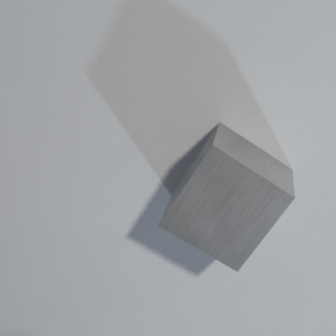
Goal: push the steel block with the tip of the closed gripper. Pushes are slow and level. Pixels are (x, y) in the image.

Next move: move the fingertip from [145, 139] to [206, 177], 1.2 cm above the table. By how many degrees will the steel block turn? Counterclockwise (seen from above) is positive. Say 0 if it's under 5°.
0
